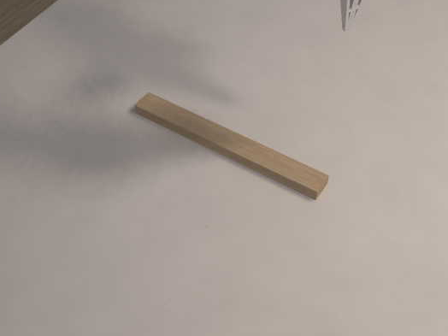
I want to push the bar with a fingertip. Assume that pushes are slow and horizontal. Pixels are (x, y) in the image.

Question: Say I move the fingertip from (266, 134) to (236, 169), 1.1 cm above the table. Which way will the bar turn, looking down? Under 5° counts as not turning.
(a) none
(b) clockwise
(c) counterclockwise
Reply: b
